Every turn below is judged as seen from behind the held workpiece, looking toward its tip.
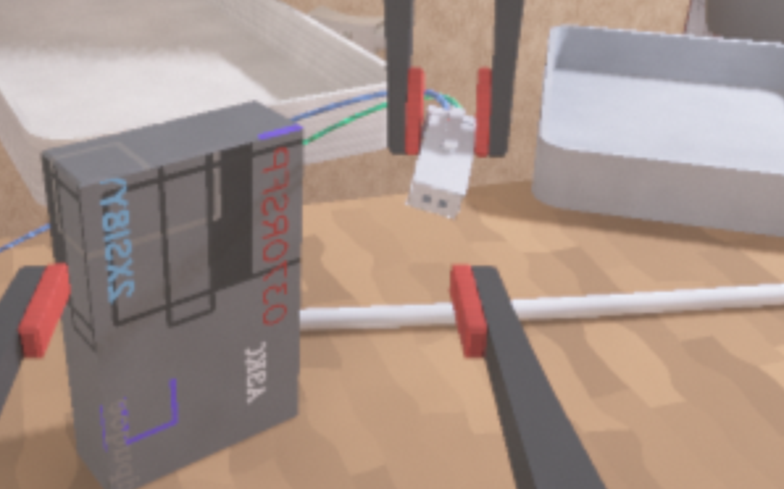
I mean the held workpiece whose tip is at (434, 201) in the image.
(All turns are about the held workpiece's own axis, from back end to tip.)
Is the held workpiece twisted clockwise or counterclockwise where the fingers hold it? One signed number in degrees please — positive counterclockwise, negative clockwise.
17
